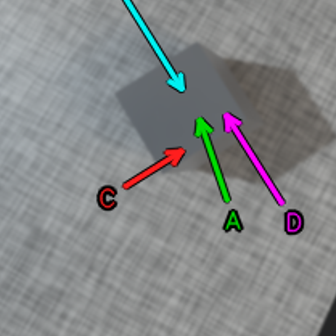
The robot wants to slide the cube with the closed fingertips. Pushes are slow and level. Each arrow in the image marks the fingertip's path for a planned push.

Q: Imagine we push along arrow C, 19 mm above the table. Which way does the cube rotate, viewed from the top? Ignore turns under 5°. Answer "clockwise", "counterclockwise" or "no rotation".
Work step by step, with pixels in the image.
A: The push goes from (125, 186) to (181, 151).
In the image, it goes mostly right.
The center of mass is at (195, 109).
The push's line passes below the center of mass.
Pushing right, below the center of mass, turns it counterclockwise.
Answer: counterclockwise
